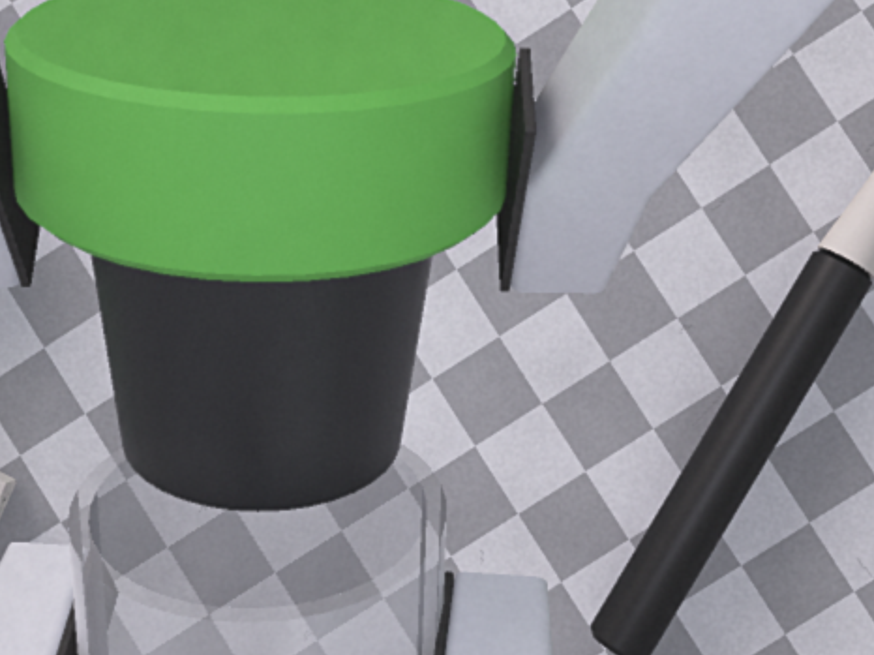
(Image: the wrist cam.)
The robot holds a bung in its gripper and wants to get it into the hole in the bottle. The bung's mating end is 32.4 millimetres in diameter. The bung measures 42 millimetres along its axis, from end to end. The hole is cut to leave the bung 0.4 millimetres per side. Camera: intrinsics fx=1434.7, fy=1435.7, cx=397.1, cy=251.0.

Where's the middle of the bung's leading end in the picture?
[262, 434]

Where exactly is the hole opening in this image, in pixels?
[259, 504]

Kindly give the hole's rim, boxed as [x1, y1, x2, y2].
[89, 420, 425, 607]

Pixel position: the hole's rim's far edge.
[258, 420]

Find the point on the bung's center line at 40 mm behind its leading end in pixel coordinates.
[264, 49]

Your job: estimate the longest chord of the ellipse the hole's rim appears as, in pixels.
337 px

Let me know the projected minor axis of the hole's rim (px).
187 px

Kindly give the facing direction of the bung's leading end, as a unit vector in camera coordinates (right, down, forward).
[-0.04, 0.92, 0.39]

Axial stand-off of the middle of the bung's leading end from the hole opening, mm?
4.7 mm

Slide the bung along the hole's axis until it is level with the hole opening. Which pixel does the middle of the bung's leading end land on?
[263, 474]

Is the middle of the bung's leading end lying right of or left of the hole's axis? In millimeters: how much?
Right, 0.5 mm

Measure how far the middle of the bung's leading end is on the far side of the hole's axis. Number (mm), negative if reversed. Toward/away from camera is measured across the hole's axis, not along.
+5.5

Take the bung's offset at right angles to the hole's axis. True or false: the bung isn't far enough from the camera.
False

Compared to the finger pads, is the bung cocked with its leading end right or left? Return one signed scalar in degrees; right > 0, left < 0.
-1

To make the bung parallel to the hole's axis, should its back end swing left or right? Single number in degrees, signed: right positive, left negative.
-1
